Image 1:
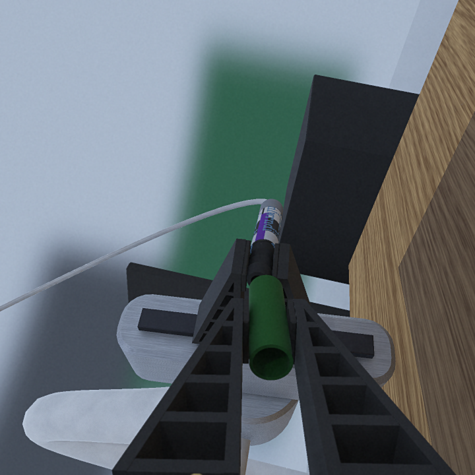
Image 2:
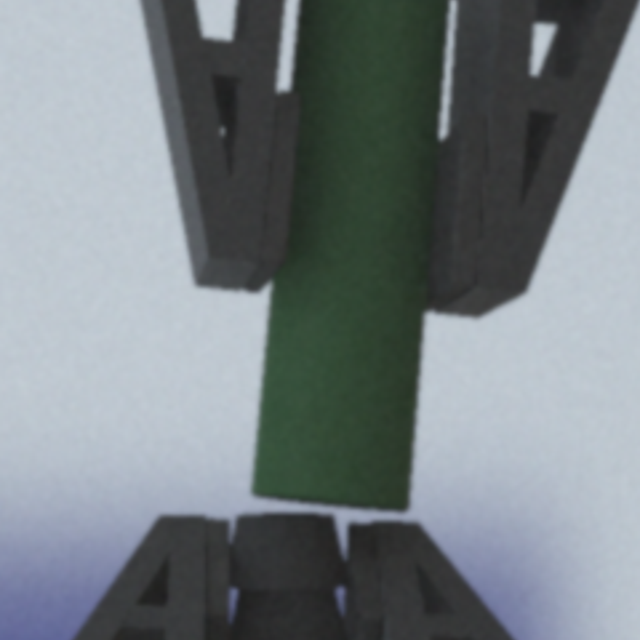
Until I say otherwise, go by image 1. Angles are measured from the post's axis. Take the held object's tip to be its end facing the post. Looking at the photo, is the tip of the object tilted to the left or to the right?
To the left.

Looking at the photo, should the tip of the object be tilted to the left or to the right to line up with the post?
To the right.

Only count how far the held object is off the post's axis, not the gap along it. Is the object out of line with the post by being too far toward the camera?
No

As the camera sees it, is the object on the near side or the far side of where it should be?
the far side

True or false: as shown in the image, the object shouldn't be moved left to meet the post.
False

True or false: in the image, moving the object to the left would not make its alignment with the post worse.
True

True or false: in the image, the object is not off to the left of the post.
True

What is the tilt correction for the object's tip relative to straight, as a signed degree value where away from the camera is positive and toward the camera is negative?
-5°

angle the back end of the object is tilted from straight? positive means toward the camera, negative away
+5°
